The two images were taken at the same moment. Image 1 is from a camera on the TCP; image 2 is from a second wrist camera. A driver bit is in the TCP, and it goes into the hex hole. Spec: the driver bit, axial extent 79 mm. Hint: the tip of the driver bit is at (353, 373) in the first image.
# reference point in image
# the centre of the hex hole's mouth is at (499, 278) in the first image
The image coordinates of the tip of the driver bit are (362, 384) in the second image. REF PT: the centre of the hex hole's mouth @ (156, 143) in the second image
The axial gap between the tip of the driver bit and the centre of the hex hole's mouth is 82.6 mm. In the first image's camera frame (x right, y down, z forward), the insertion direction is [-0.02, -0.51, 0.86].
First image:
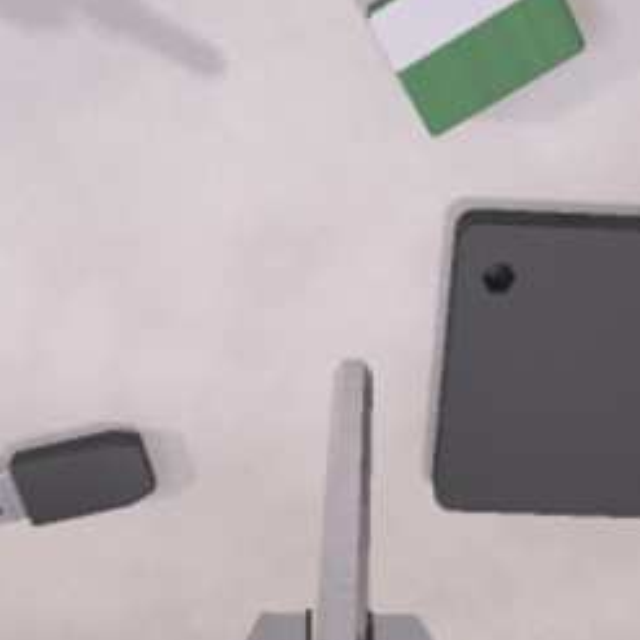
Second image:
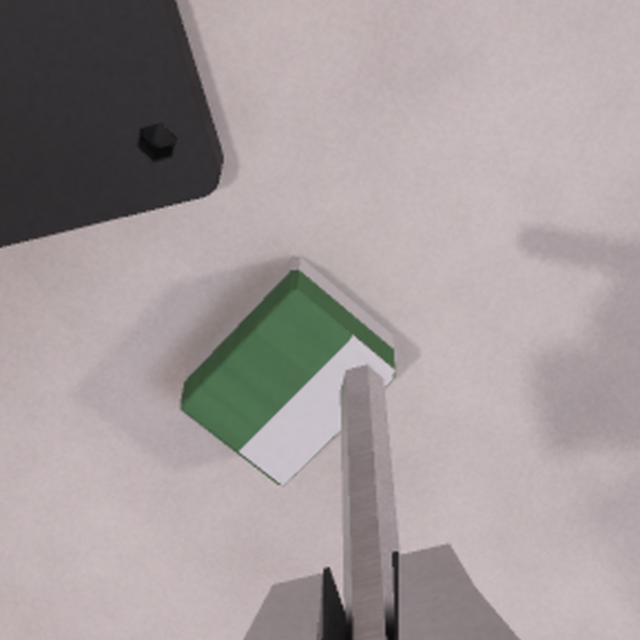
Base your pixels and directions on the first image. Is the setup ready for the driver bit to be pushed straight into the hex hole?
Not yet. Tilt the driver bit's tail end 3.9° right and 5.1° towards the camera, pivoting on its tip. Shift the driver bit 27.1 mm right and 21.5 mm away from the camera. Then push it straight in.
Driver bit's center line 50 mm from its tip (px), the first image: (343, 587)
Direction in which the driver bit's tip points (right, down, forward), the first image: [0.02, -0.59, 0.81]
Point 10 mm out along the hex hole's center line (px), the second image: (149, 162)
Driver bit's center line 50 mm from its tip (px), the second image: (371, 561)
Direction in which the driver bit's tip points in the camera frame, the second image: [-0.03, -0.41, 0.91]
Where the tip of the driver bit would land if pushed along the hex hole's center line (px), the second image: (359, 168)
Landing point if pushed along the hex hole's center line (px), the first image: (342, 208)
